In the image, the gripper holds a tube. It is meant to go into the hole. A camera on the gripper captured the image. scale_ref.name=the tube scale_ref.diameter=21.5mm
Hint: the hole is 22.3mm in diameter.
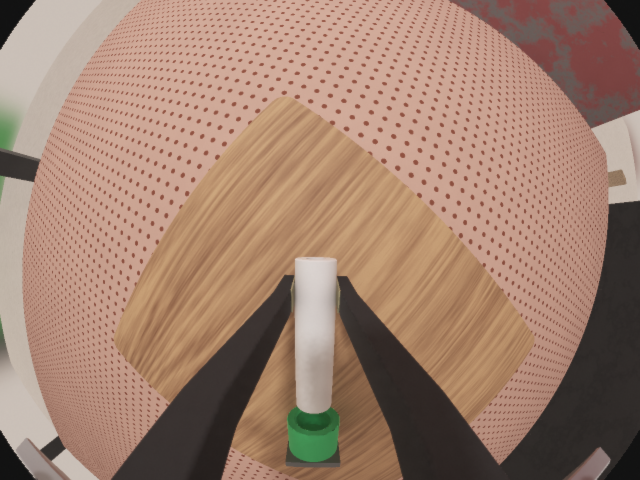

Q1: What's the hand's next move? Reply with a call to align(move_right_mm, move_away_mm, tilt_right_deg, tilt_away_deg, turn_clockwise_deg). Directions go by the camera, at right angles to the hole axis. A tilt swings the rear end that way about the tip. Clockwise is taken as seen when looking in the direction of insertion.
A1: align(-0.1, -0.1, 0, 0, 0)
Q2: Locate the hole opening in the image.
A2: (313, 418)
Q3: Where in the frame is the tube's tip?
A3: (313, 402)
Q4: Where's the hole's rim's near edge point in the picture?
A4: (313, 429)
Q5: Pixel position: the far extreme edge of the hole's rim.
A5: (313, 407)
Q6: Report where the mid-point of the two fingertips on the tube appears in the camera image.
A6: (315, 285)
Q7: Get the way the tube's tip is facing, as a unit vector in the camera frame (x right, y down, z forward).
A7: [-0.02, 1.00, 0.01]
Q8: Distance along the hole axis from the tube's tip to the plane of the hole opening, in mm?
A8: 14.5 mm
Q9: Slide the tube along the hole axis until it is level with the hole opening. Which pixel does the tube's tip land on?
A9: (313, 418)
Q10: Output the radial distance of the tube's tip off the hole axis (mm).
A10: 0.1
